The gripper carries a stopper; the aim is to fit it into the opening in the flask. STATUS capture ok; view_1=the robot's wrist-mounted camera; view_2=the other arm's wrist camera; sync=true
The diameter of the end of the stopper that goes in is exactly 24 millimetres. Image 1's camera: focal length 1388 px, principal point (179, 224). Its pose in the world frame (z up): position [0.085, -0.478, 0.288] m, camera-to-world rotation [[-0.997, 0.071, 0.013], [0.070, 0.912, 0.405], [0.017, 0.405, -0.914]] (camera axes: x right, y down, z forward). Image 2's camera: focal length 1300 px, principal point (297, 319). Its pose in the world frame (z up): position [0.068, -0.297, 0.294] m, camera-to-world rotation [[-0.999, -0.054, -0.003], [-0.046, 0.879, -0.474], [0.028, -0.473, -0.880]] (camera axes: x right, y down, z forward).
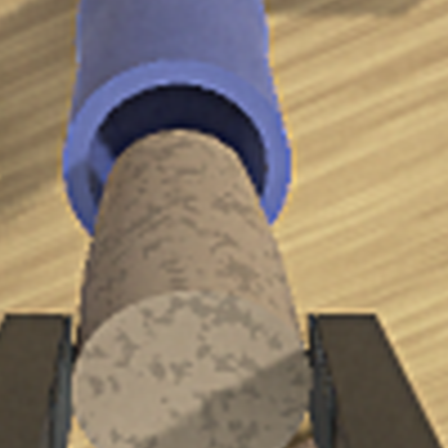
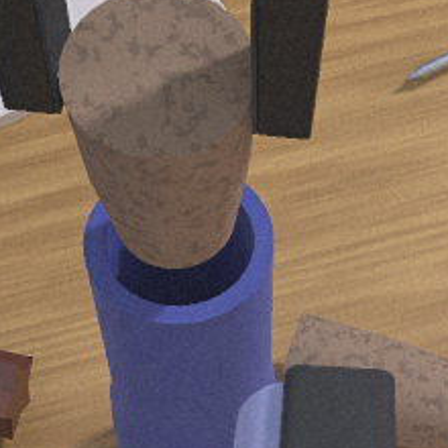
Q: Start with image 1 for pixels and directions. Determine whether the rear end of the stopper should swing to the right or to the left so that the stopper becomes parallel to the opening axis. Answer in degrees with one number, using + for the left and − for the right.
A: 1
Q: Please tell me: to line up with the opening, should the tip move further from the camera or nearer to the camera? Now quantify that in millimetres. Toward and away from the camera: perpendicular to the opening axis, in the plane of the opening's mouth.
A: nearer, 0.3 mm
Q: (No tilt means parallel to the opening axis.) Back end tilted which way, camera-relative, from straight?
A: Away from the camera.
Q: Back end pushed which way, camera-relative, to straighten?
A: Toward the camera.
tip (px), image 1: (177, 196)
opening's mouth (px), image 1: (177, 169)
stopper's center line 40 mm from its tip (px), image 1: (191, 382)
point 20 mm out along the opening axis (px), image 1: (179, 230)
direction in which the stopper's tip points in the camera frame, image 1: [-0.04, -0.51, 0.86]
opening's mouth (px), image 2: (178, 239)
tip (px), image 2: (175, 213)
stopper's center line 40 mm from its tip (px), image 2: (158, 77)
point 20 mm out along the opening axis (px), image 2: (171, 169)
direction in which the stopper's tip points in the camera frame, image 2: [-0.03, 0.36, 0.93]
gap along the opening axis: 8.5 mm
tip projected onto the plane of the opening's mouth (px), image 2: (178, 241)
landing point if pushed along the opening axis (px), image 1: (176, 172)
